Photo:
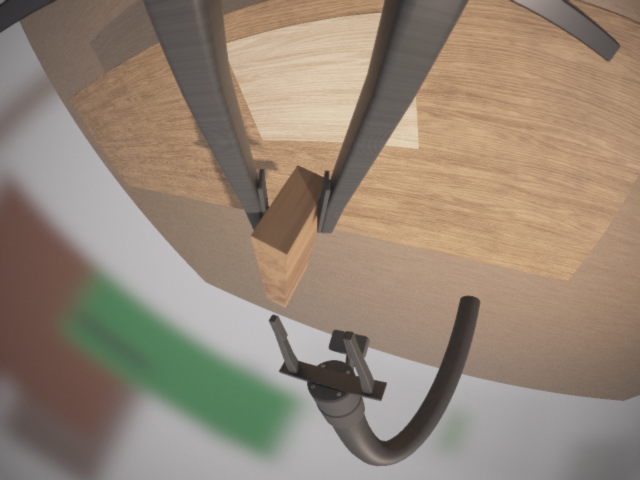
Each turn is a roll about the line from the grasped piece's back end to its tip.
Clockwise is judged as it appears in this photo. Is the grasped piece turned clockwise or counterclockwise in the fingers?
Clockwise
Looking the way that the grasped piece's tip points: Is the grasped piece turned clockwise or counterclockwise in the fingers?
Clockwise
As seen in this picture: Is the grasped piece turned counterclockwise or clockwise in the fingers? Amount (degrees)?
Clockwise, 27 degrees
